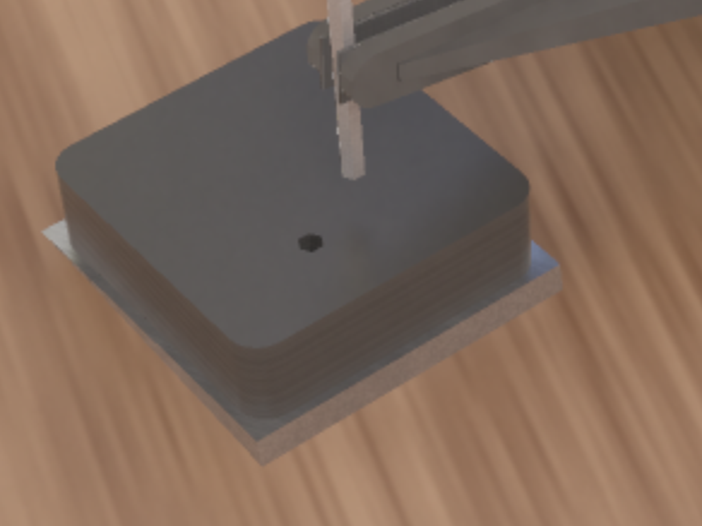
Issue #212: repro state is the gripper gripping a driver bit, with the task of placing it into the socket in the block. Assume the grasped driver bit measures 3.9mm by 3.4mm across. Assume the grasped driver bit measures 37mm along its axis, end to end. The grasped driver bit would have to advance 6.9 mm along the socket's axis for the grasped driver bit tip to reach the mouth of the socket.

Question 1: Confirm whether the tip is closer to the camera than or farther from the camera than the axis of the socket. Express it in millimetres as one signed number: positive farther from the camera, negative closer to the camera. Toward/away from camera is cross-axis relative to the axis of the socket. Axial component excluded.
+7.3
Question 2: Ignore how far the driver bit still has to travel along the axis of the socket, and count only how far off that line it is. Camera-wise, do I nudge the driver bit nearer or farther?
nearer
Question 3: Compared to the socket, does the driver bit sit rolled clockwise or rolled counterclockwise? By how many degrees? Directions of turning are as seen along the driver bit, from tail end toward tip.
Can't tell exactly from this view: probably between 25° clockwise and 6° counterclockwise. I'd look again from closer, or from another side.
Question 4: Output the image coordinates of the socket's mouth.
(310, 242)
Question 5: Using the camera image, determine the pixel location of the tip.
(353, 172)
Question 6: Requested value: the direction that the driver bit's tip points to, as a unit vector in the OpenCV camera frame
[0.03, 0.64, 0.77]
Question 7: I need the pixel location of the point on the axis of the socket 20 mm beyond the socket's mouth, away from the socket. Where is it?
(300, 143)
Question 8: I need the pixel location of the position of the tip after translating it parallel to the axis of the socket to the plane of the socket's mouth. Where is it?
(356, 205)
